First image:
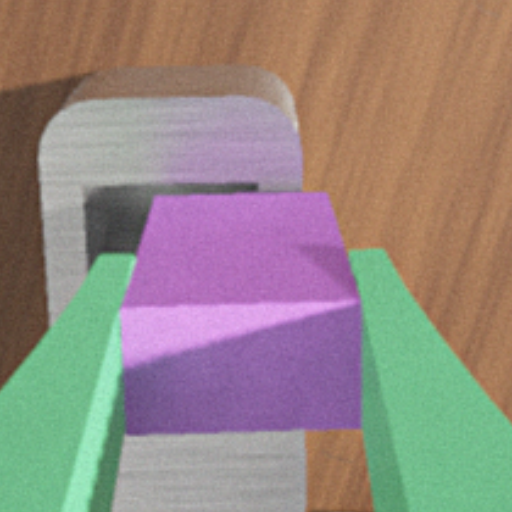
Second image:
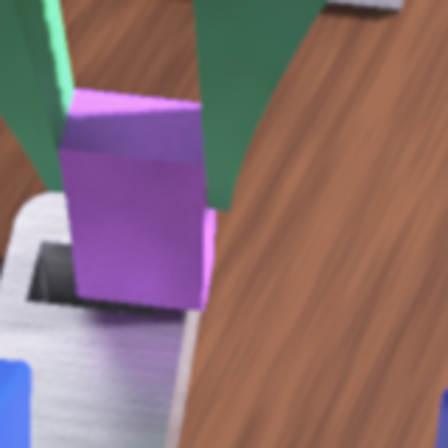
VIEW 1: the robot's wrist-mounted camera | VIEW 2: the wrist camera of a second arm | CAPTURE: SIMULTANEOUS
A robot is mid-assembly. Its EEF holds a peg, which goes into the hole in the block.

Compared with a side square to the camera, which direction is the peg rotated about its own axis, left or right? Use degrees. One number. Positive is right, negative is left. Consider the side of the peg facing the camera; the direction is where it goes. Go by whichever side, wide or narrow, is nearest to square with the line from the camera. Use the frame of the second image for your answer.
-12
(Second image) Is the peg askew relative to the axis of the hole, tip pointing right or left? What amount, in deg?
Left, 2°
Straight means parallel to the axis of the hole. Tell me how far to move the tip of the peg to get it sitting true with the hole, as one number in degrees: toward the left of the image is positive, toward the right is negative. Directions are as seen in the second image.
-2°
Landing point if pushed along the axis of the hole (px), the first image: (242, 232)
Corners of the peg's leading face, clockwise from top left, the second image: (91, 241), (212, 255), (203, 311), (78, 296)
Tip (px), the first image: (242, 240)
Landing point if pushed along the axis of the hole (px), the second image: (147, 285)
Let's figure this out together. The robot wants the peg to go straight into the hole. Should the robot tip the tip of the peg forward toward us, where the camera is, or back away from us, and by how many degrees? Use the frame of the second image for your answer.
Back away from us, 3 degrees.
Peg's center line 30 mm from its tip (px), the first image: (242, 332)
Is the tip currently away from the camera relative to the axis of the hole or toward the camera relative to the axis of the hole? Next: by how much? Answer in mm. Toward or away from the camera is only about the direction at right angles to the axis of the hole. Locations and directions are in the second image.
Toward, 3.0 mm
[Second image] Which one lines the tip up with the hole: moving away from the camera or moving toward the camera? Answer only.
Away
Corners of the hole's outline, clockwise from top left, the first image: (82, 185), (257, 181), (259, 277), (87, 281)
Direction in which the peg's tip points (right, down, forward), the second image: [-0.04, 0.53, 0.85]
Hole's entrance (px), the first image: (171, 231)
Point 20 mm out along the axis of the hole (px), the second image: (85, 213)
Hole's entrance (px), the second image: (96, 277)
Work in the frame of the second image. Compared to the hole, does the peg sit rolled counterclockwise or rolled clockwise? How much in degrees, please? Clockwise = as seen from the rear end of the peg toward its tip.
0°
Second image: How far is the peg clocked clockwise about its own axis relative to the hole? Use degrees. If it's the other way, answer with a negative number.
0
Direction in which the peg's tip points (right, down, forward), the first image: [-0.03, -0.13, 0.99]
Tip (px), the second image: (146, 276)
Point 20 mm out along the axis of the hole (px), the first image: (158, 295)
